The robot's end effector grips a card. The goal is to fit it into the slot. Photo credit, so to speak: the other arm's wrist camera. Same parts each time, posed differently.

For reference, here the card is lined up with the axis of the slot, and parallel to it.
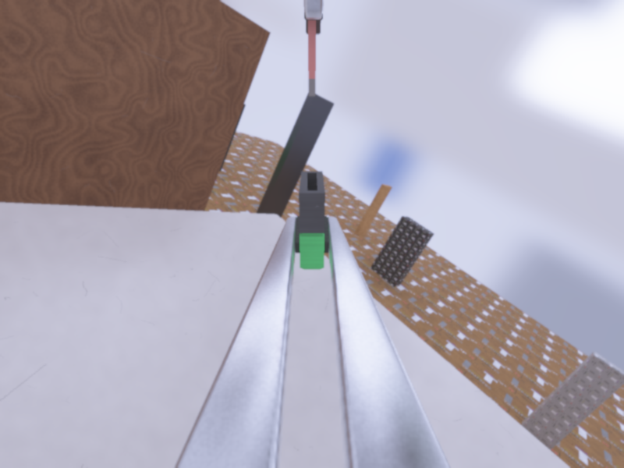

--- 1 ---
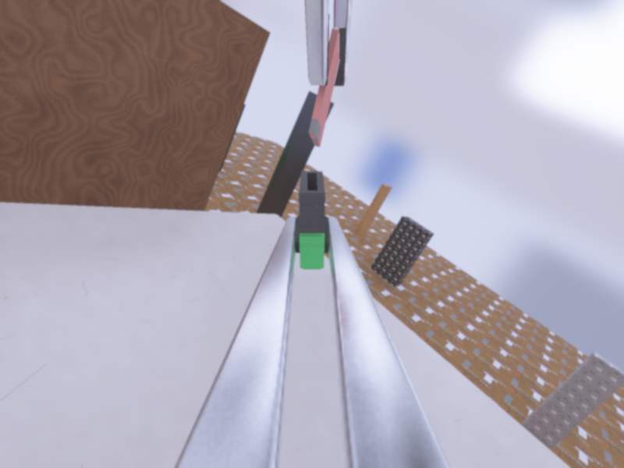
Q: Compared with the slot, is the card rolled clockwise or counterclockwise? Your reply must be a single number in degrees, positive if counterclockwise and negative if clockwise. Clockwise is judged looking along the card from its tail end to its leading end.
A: -7

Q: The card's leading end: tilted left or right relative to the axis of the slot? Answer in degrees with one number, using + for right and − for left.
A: -13

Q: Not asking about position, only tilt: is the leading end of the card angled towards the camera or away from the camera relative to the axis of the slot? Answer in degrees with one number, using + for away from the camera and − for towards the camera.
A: -17

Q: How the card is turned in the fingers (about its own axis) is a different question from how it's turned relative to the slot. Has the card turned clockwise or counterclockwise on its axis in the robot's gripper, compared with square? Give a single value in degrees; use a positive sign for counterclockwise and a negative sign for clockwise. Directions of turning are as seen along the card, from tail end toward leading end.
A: 7
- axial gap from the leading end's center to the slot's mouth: 13.6 mm

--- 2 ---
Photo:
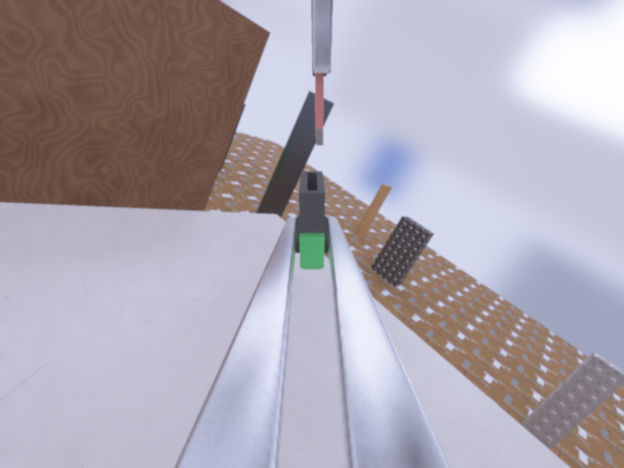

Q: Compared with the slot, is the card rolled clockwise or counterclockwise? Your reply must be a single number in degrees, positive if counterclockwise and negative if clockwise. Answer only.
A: 0

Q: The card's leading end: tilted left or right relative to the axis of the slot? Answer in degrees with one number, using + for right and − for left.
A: 1

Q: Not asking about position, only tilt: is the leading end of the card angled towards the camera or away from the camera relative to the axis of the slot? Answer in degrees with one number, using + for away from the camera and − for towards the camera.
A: 1

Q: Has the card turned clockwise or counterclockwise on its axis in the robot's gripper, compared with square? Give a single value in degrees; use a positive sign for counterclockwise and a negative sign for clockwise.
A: 0
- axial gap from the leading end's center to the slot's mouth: 15.2 mm

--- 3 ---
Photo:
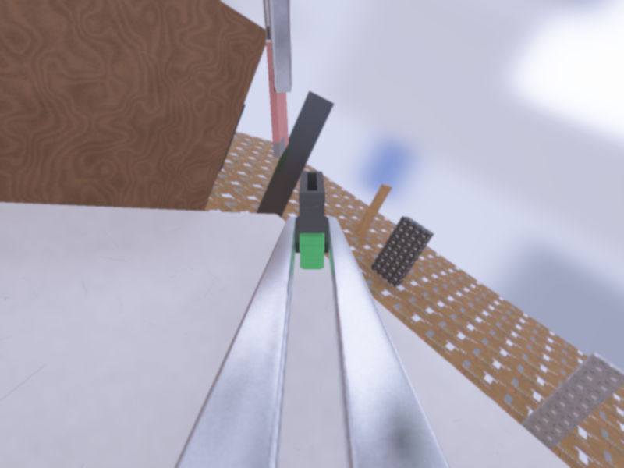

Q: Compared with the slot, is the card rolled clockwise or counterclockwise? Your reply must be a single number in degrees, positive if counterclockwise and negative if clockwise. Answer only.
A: -3

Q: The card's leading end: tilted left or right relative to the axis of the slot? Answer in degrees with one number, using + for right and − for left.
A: 1

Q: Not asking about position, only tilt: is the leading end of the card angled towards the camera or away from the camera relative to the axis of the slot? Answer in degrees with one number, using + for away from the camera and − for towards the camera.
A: 2

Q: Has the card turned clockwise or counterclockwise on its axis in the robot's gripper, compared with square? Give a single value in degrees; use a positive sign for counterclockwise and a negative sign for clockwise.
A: -11
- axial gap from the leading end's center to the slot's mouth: 10.9 mm

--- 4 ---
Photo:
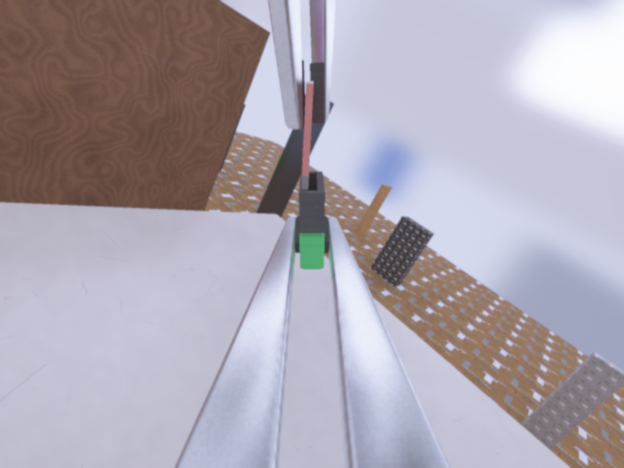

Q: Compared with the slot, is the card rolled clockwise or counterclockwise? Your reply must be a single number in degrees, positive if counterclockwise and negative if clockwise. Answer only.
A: 1

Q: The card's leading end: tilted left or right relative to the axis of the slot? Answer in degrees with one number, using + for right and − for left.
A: -3

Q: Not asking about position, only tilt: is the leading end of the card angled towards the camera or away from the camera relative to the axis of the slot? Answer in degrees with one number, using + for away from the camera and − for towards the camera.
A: 0

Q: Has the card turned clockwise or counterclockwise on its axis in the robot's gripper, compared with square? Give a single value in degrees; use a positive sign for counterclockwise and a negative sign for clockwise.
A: 25
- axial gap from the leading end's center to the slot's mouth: 0.2 mm

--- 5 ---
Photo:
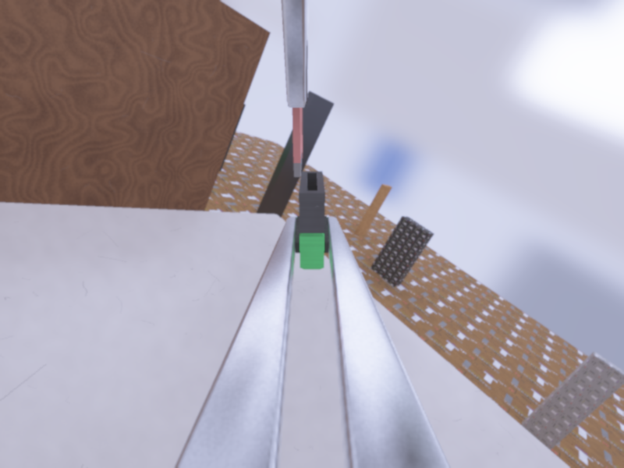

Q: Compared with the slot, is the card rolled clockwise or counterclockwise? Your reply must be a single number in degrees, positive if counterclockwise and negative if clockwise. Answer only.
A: 0

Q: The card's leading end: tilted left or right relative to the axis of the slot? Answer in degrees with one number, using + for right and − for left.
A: 0

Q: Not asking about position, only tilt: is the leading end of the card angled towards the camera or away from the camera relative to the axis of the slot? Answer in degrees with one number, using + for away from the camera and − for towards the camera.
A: 10

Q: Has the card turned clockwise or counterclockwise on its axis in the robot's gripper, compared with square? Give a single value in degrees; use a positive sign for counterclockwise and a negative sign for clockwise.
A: 0
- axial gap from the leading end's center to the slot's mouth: 7.2 mm

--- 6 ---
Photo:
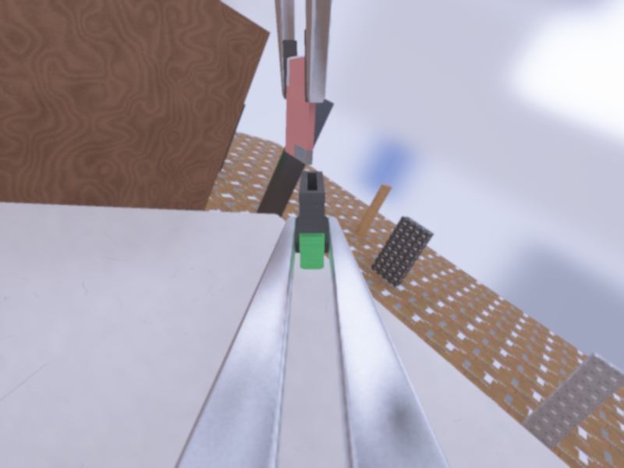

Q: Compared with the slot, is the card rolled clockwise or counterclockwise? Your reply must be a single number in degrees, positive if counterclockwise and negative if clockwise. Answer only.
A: 21

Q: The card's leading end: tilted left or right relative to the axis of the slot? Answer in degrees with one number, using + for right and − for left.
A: -3

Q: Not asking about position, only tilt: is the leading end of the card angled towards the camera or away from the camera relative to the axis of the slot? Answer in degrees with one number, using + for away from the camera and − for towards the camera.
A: 0

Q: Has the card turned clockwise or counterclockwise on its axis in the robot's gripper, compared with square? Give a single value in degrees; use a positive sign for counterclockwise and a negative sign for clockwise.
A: 3
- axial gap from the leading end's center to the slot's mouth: 7.8 mm

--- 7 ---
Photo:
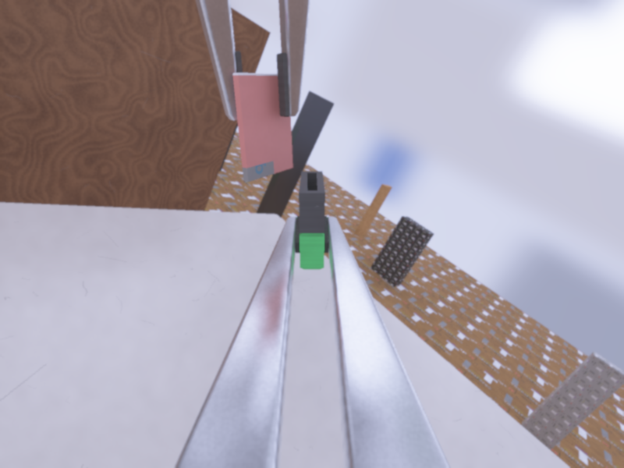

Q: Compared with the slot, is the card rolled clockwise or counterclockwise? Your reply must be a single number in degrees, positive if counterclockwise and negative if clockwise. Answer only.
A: -34

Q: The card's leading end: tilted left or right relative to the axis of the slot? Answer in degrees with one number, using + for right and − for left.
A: 1

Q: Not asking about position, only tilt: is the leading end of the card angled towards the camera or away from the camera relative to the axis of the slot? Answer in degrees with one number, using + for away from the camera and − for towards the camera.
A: 0

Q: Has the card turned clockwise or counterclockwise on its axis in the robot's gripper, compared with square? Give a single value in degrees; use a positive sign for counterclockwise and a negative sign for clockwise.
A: 26
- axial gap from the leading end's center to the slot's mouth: 2.6 mm
